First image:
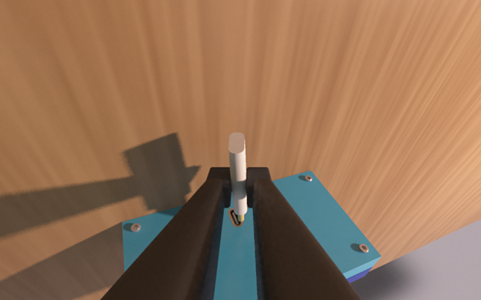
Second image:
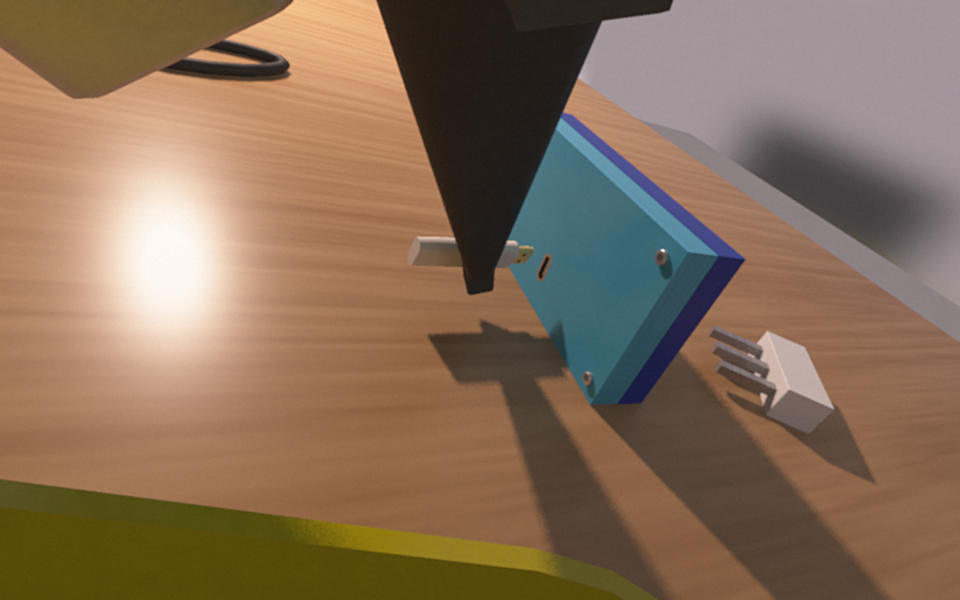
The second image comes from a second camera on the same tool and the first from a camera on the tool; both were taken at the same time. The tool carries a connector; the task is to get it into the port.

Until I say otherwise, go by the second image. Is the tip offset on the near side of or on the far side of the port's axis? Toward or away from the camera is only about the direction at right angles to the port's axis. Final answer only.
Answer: Near side
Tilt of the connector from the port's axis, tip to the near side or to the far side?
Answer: Far side
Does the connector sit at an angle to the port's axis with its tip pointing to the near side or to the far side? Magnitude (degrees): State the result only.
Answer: 4° to the far side
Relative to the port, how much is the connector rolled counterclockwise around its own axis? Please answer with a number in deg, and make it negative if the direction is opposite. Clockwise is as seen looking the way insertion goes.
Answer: -22
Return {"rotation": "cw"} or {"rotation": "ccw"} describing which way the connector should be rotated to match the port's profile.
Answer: {"rotation": "ccw"}
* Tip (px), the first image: (241, 213)
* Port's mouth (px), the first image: (235, 217)
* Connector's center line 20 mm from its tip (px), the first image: (239, 184)
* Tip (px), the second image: (528, 255)
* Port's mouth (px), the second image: (544, 267)
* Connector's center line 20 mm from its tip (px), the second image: (477, 253)
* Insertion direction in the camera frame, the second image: [0.90, 0.05, 0.44]
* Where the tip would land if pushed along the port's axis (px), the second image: (546, 257)
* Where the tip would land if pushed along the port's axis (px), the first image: (240, 223)
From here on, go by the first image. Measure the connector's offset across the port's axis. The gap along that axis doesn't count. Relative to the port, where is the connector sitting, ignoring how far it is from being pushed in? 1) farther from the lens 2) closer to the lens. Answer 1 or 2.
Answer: 2
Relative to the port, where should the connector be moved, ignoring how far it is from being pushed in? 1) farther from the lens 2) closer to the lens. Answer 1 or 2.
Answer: 1
